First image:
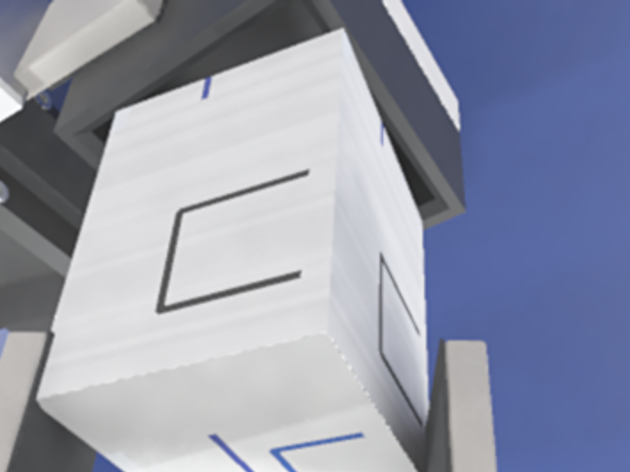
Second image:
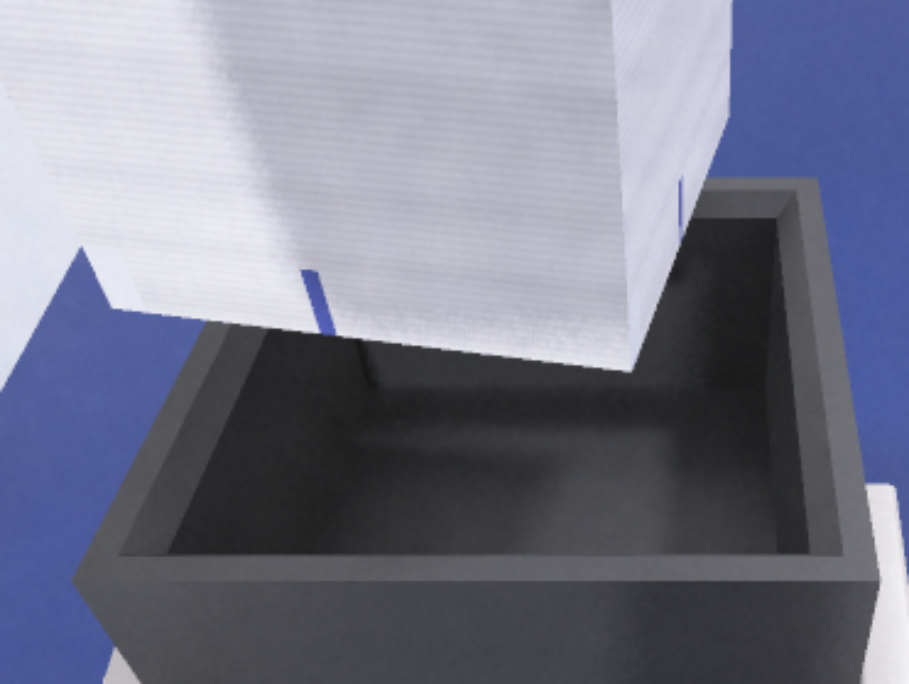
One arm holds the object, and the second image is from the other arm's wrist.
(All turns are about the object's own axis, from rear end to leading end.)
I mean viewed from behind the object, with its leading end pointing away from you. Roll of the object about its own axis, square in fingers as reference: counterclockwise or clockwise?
counterclockwise
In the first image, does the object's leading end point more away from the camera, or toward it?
away
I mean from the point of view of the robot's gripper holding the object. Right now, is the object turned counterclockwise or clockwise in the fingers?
counterclockwise
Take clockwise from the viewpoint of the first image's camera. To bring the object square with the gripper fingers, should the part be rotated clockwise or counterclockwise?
clockwise
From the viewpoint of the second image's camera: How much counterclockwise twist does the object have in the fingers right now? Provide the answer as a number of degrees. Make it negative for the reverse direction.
+21
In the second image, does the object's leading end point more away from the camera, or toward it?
away
